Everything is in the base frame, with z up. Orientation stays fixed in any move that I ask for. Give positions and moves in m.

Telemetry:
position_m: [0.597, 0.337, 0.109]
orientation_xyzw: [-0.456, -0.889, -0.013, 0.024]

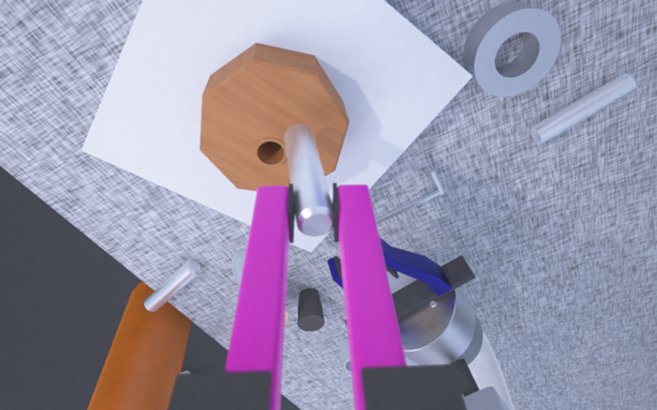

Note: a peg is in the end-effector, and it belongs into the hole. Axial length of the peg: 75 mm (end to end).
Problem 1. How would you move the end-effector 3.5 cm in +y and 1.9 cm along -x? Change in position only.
[-0.019, 0.035, 0.000]
